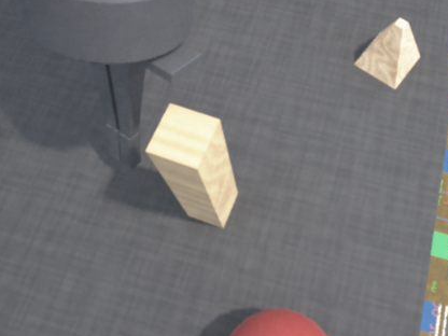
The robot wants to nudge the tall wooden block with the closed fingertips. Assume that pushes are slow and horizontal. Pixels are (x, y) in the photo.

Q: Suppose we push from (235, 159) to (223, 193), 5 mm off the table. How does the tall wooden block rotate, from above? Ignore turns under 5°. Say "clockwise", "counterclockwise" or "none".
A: clockwise
